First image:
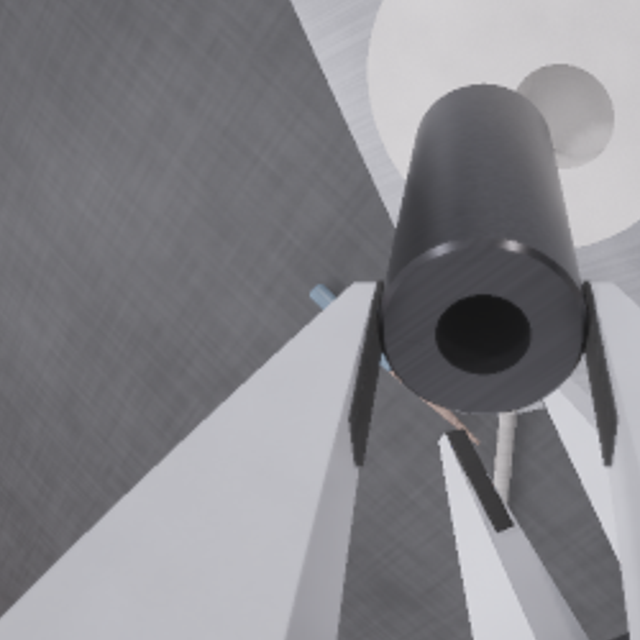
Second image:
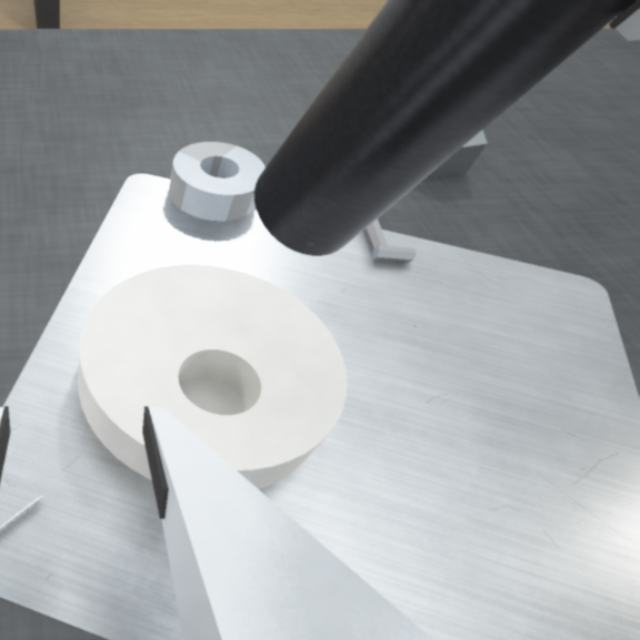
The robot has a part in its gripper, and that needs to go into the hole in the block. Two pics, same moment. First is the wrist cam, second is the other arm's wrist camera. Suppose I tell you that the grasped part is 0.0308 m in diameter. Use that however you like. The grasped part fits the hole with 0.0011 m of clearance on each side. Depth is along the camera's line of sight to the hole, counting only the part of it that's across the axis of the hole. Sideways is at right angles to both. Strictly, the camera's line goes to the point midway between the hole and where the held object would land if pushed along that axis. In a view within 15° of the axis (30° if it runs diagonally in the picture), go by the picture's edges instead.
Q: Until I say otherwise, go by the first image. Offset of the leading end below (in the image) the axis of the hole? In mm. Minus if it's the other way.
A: -6.5

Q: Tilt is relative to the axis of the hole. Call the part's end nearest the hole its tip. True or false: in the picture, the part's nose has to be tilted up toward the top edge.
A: False

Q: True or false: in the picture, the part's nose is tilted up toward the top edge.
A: True
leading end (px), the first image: (483,149)
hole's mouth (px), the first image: (561,116)
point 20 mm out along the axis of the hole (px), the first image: (544,129)
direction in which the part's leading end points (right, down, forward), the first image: [0.00, -0.53, 0.85]
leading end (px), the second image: (305,206)
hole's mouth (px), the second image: (219,380)
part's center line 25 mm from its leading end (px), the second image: (371,135)
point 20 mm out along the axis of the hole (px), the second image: (234,347)
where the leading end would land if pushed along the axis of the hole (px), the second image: (229,372)
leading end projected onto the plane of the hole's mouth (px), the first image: (562,96)

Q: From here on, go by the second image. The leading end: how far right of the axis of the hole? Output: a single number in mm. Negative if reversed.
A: 2.0

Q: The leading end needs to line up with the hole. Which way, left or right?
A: left

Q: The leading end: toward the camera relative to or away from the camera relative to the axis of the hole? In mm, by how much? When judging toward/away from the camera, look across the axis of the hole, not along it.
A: away, 6.2 mm

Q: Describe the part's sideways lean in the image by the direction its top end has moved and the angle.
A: Right, 16°

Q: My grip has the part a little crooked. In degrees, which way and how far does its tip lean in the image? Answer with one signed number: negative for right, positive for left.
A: 16°
